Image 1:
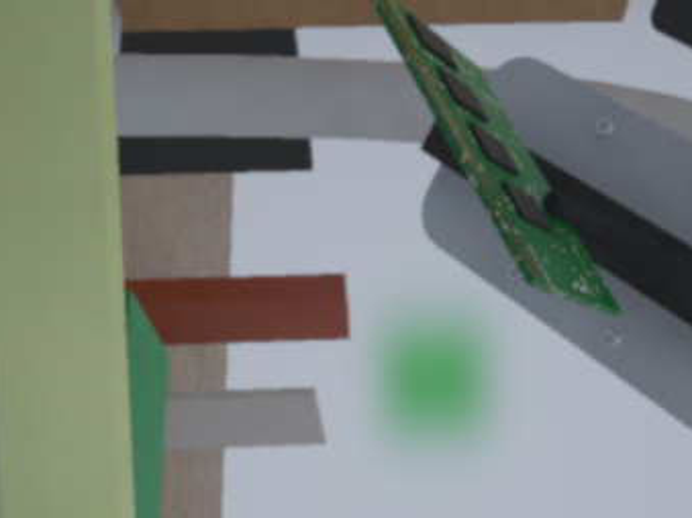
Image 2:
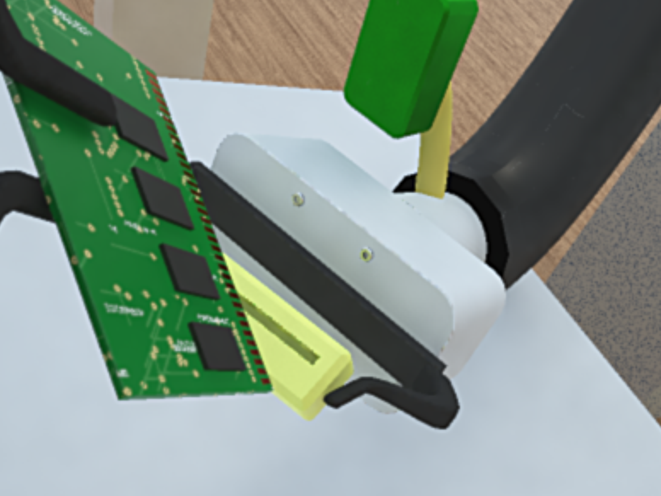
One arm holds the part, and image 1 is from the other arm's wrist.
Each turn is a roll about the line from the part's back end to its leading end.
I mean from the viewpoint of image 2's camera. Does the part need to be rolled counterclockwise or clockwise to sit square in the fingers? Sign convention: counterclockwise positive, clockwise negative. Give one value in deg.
-23

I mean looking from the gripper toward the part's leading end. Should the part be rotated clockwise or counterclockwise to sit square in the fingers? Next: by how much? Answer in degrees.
23° clockwise
